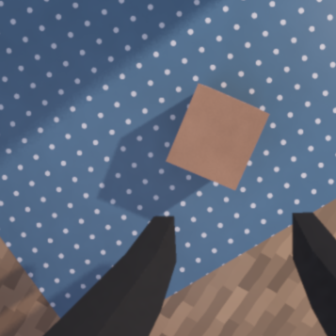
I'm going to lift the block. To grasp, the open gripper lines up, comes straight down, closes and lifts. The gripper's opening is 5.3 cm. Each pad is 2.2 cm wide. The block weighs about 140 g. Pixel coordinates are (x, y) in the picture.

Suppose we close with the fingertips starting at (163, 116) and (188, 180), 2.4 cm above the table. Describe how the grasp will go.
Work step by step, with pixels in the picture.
Way in: clear.
The fingers overlap it by 3.4 cm from their tips.
They meet a corner or a slope.
That's too steep for friction to hold.
Answer: It slips out as the fingers close.
